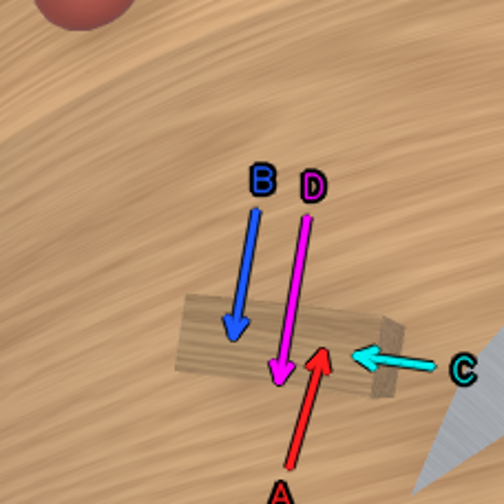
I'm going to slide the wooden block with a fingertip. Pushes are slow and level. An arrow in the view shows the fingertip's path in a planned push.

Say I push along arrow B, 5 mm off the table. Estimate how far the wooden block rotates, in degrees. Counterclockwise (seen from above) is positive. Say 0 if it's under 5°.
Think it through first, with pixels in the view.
The push goes from (256, 211) to (233, 336).
In the view, it goes mostly down.
The center of mass is at (292, 346). Projected to the push's height, it's at (305, 349).
The push's line passes left of the center of mass.
Pushing down, left of the center of mass, turns it counterclockwise.
Answer: 29
